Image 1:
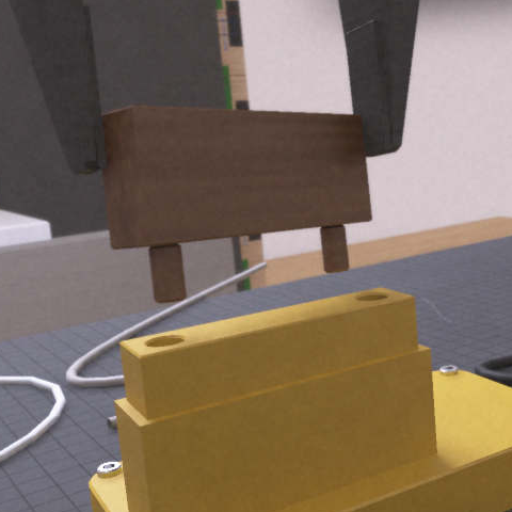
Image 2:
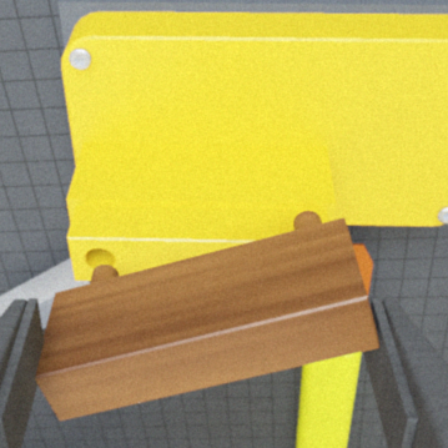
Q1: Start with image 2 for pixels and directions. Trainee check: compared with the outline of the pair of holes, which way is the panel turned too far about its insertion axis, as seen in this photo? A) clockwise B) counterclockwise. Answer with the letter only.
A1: B

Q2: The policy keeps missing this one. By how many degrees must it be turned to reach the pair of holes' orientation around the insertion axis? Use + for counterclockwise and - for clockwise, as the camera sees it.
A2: -17°

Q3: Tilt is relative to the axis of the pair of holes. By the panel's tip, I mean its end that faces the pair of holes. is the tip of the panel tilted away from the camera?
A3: yes

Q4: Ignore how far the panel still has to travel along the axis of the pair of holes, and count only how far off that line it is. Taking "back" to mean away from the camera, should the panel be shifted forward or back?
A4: back

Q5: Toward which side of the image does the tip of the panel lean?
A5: Left

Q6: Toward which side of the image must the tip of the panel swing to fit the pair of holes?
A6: Right

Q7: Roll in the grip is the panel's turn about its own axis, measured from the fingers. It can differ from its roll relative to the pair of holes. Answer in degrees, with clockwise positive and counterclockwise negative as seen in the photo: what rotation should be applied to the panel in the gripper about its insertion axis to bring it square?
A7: +18°

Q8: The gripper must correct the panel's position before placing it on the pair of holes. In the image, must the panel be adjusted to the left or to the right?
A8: To the left
